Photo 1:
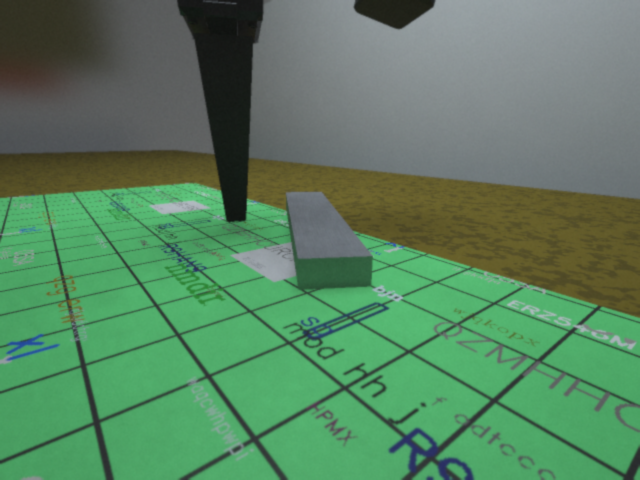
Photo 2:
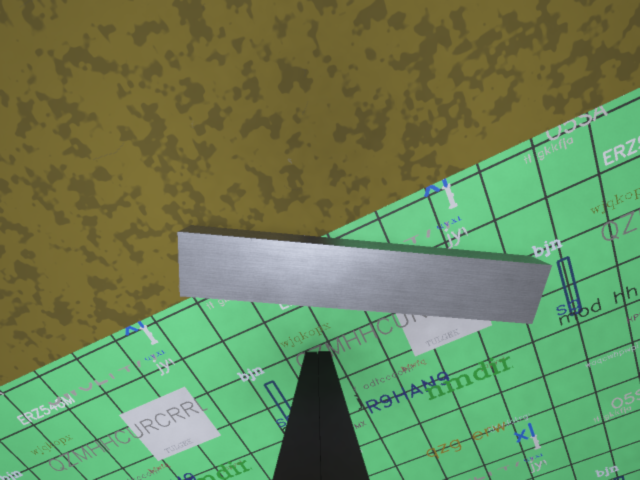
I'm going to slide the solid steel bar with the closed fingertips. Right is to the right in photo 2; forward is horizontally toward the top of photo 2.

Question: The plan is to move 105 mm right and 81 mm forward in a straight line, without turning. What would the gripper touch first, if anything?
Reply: The solid steel bar
